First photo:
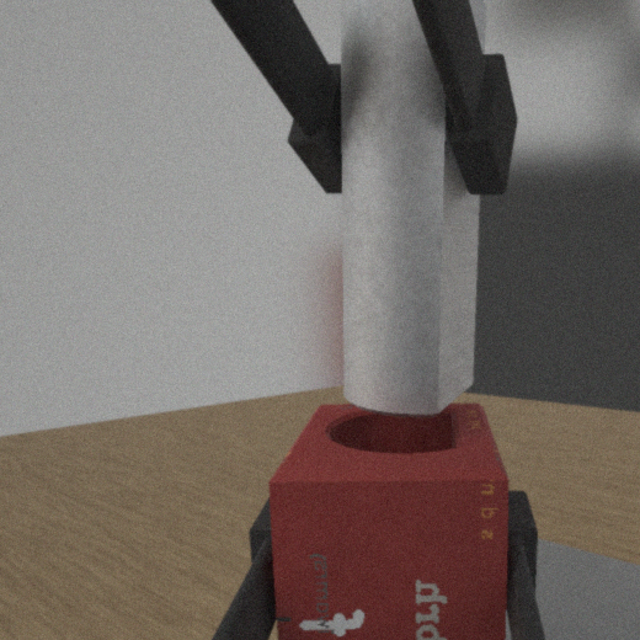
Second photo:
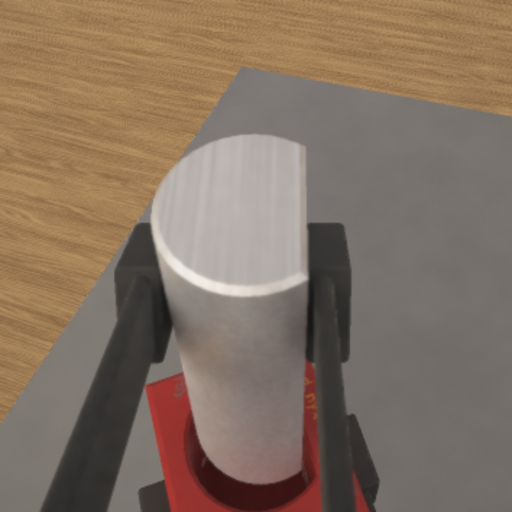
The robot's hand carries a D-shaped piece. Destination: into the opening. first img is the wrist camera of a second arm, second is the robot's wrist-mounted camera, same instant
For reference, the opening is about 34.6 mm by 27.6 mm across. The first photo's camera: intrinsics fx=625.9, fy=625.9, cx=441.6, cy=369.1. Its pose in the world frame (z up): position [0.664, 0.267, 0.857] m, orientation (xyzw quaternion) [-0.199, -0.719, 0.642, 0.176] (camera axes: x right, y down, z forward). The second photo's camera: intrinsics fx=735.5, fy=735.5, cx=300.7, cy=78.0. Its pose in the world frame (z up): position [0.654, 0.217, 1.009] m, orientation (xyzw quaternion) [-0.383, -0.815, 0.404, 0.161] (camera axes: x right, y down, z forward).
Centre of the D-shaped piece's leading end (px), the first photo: (417, 397)
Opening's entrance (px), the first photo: (407, 426)
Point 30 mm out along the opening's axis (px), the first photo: (406, 291)
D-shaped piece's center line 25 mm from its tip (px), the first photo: (419, 285)
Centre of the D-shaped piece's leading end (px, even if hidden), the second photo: (262, 412)
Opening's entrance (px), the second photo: (257, 432)
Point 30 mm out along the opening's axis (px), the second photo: (249, 377)
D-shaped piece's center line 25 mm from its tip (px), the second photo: (260, 366)
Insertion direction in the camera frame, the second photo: [0.02, 0.73, 0.68]
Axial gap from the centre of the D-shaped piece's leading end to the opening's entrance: 6.2 mm
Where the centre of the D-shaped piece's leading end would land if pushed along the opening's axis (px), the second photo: (264, 423)
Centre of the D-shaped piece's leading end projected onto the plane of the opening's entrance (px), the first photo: (417, 424)

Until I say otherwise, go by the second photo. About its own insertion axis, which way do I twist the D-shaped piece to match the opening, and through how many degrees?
Counterclockwise, through 19 degrees.

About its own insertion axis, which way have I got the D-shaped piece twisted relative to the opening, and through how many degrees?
Clockwise, through 19 degrees.

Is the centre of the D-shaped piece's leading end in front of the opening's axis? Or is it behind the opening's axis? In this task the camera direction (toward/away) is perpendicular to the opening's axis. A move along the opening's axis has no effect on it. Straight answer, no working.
Behind

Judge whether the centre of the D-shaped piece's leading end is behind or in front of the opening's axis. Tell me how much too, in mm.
Behind, 1.8 mm

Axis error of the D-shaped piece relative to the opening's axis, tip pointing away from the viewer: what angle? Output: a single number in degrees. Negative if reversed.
1

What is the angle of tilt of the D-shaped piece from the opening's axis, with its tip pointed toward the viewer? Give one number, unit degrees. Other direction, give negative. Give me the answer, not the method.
-1

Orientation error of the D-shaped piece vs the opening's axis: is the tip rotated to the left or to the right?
Left

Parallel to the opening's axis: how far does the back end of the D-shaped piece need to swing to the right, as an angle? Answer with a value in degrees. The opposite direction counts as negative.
-2

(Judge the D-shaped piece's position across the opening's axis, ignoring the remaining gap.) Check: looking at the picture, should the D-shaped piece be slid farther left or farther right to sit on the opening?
Farther left

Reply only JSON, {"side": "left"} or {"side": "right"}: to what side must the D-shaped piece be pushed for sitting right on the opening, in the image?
{"side": "left"}

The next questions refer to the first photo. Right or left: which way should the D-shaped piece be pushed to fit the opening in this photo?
It should be pushed to the left.

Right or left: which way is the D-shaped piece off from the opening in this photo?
It's off to the right.
